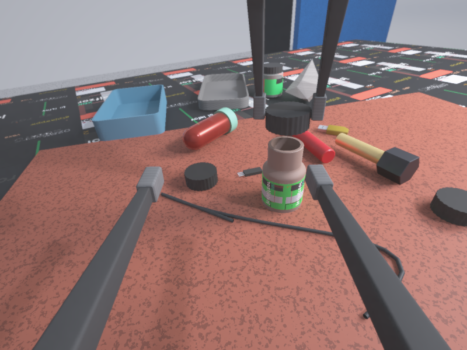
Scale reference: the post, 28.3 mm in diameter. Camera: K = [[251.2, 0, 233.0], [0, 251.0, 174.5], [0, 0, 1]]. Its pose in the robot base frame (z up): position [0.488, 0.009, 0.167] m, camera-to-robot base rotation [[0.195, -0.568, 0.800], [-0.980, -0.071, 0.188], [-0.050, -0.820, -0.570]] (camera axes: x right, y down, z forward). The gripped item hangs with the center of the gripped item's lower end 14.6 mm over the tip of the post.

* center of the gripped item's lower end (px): (286, 126)
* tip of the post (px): (285, 143)
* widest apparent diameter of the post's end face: 34 px
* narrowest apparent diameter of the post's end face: 16 px
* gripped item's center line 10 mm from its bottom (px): (287, 113)
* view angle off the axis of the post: 62 degrees
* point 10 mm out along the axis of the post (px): (286, 132)
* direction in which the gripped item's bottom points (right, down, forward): [0.07, 0.82, 0.57]
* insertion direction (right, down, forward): [0.05, 0.82, 0.57]
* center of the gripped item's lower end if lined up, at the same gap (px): (286, 126)
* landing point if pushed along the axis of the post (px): (285, 142)
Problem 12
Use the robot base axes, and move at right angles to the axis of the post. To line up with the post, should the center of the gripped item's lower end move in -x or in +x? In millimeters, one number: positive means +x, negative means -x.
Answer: -1.4
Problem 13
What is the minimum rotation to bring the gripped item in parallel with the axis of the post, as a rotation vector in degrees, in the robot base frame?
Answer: [1, 0, 0]
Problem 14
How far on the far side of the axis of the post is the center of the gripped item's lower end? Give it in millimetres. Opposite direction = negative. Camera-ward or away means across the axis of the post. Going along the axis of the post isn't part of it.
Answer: 1.4
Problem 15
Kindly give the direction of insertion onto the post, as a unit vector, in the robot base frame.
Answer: [0.00, 0.00, -1.00]
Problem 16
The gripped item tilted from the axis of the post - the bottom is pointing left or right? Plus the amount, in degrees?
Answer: right, 1 degree
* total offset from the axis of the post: 1.4 mm
